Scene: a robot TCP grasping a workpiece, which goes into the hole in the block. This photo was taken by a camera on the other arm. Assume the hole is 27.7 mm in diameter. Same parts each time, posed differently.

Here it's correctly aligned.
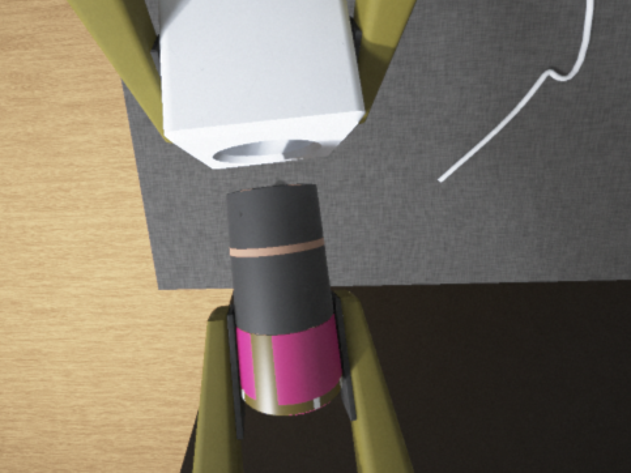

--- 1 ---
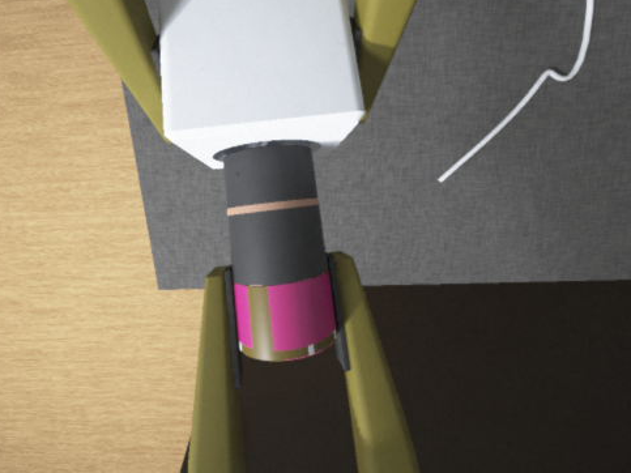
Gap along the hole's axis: 0.0 cm
